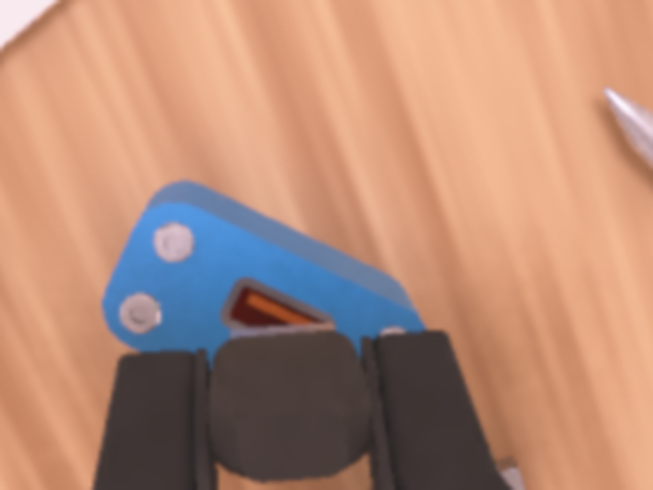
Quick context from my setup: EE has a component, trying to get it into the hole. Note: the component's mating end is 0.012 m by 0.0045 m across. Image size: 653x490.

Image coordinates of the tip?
(282, 344)
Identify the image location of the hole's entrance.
(278, 320)
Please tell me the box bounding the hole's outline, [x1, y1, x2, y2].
[227, 283, 328, 356]
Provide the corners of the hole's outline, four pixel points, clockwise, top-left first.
(243, 283), (328, 323), (311, 356), (227, 317)
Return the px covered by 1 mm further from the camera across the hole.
7.1
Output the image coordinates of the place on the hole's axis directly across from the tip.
(281, 365)
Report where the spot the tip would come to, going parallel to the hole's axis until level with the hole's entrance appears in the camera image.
(278, 301)
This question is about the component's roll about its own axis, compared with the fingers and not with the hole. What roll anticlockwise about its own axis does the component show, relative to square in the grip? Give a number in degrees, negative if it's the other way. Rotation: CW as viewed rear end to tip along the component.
0
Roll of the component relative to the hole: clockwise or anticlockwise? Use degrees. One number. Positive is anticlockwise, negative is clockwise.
+30
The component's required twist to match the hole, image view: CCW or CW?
CW
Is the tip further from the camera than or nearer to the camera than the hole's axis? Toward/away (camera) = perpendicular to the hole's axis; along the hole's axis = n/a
Nearer
